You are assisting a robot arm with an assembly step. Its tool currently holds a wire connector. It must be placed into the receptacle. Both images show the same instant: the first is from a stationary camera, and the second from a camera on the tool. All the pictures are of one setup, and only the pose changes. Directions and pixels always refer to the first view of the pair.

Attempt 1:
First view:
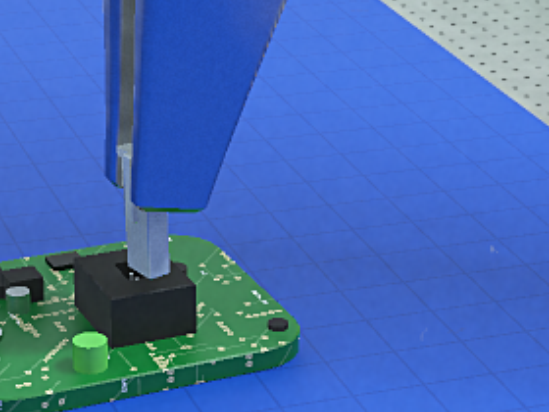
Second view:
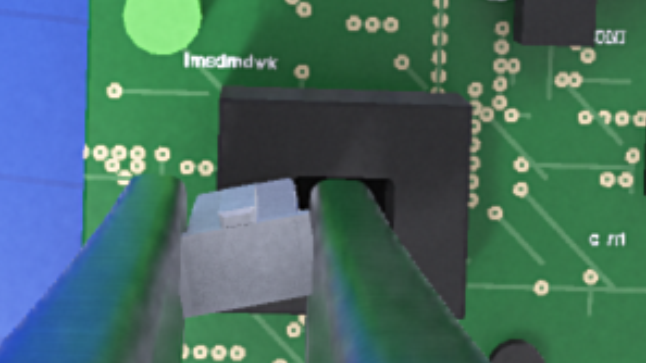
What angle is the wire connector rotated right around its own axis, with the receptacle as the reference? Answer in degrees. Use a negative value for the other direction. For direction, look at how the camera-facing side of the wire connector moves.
12
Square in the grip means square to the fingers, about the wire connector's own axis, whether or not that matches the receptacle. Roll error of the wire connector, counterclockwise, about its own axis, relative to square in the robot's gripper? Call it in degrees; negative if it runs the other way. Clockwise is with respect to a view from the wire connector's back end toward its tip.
12
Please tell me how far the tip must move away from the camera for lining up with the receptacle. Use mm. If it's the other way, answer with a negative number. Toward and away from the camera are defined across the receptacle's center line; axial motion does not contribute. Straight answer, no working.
8.0
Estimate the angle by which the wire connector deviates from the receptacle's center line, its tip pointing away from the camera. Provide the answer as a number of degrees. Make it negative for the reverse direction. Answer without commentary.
1
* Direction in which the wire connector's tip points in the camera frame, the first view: [-0.01, 0.87, 0.49]
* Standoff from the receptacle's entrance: 3.7 mm

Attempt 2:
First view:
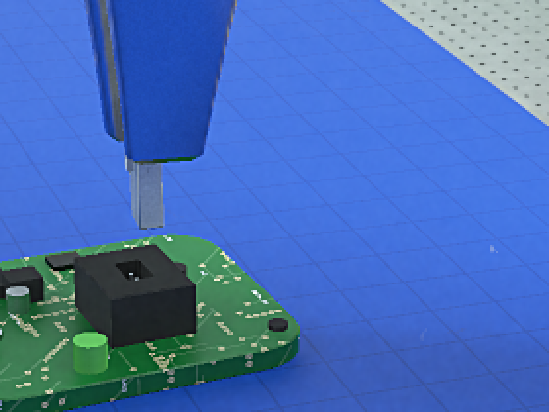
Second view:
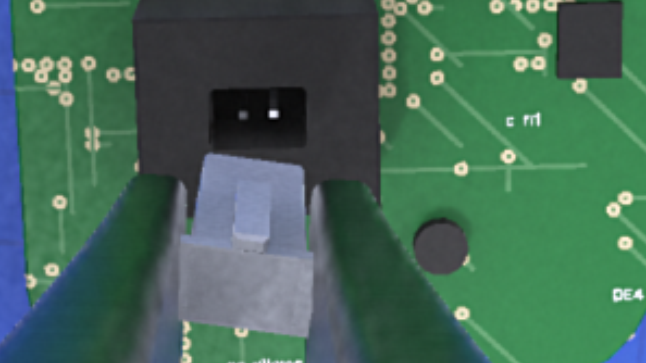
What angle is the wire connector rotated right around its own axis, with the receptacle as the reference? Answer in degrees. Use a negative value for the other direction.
-10
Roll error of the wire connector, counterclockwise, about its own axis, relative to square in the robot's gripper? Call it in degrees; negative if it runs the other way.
-6
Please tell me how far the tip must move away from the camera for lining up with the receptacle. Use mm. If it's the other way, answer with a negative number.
-0.5
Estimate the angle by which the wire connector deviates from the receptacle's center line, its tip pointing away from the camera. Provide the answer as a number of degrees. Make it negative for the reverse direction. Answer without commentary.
1
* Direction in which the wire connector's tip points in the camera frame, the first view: [-0.01, 0.87, 0.49]
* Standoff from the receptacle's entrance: 11.7 mm

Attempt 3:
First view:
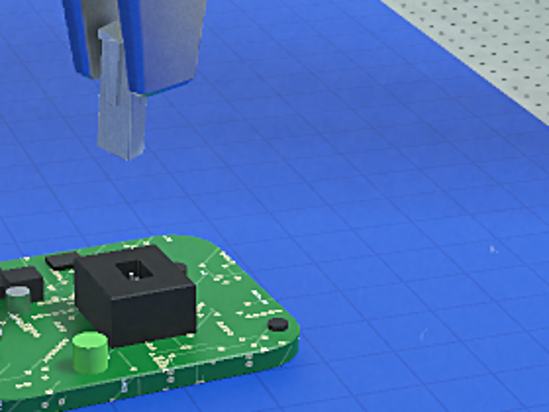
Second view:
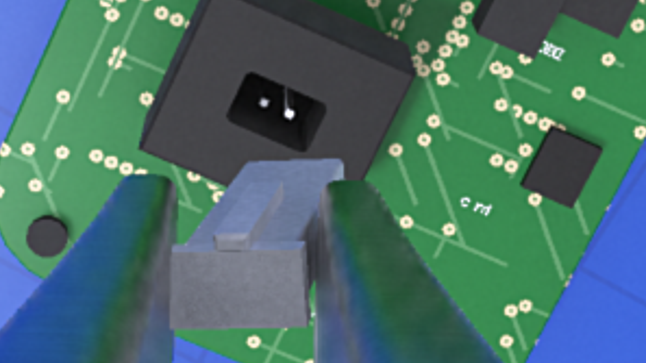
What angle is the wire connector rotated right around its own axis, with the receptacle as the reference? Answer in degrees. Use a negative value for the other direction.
30
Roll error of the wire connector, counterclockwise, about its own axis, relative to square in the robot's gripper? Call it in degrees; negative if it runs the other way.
6
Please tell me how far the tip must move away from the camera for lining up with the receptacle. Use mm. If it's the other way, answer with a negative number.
0.3
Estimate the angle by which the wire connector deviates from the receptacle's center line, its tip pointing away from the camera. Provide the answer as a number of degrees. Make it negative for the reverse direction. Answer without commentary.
10
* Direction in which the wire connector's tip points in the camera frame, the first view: [-0.13, 0.78, 0.61]
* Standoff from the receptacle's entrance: 28.8 mm

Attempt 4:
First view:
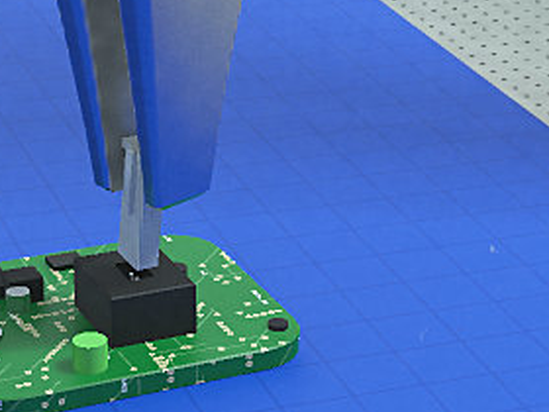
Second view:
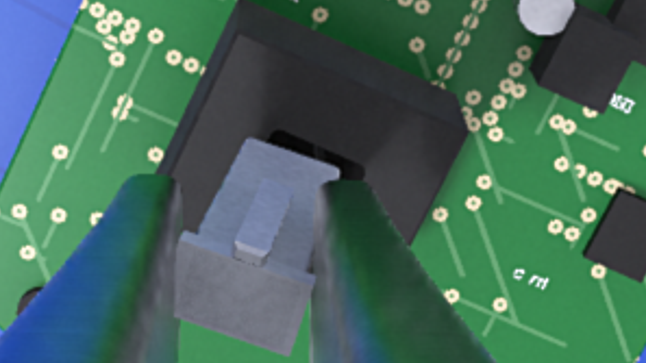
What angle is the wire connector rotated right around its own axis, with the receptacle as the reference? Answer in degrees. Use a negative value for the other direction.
8
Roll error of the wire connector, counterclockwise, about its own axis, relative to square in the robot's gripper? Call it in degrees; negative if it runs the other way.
-15
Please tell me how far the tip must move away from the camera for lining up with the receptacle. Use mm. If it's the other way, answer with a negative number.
2.2
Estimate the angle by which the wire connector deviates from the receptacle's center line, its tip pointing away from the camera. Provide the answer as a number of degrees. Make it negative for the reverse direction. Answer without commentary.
7
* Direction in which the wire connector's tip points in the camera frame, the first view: [-0.14, 0.82, 0.56]
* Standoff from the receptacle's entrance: 3.6 mm

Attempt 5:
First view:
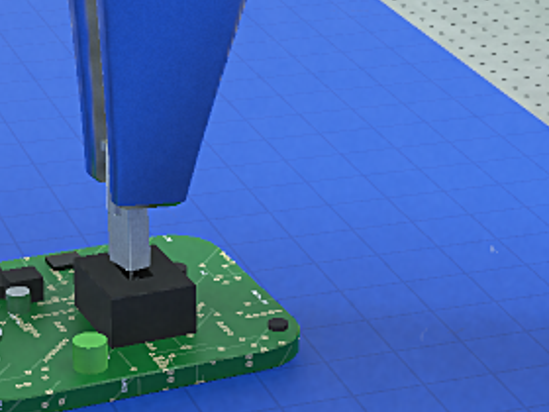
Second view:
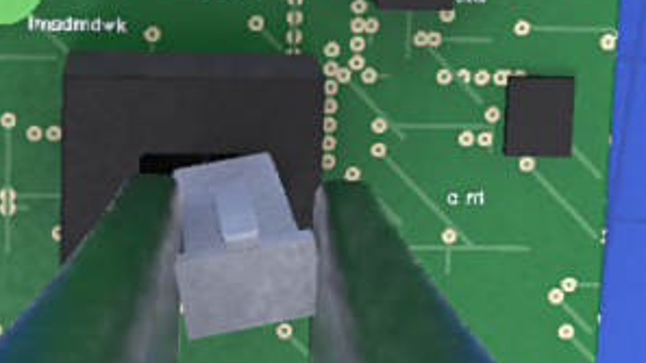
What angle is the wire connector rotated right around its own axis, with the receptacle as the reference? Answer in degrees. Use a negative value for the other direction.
11
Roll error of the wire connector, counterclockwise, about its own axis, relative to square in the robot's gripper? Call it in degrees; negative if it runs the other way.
12
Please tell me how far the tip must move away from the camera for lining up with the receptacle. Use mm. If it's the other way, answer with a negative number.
-2.9
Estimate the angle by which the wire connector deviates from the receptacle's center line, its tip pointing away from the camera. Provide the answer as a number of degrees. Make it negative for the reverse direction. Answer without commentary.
-1
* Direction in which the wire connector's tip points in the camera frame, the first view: [-0.02, 0.89, 0.46]
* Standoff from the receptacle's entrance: 0.3 mm

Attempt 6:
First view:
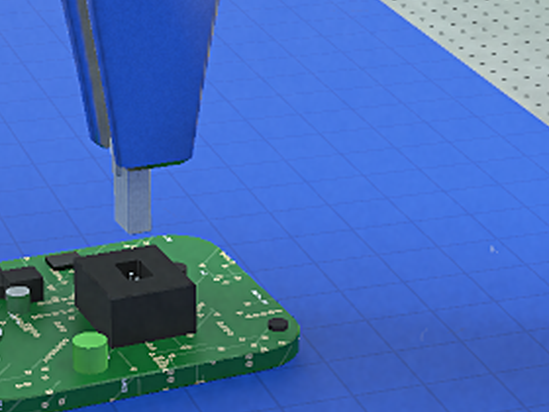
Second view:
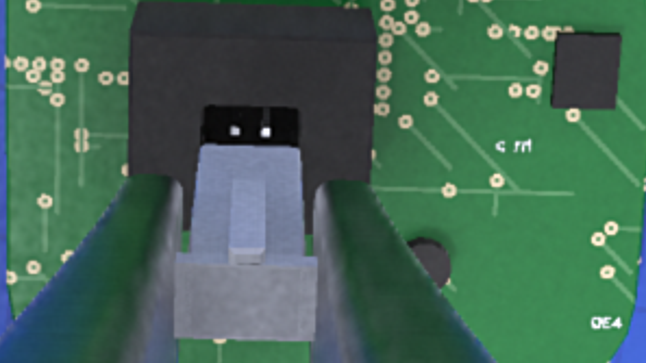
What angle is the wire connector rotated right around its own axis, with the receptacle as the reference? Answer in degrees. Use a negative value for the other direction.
0
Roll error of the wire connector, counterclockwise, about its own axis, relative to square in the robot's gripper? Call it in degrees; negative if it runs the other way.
0
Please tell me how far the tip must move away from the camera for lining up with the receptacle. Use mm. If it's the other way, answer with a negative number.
0.0
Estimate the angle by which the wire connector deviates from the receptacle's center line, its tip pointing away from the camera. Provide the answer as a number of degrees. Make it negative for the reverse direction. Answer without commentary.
0
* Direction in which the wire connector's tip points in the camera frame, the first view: [-0.04, 0.88, 0.47]
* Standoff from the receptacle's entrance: 10.6 mm
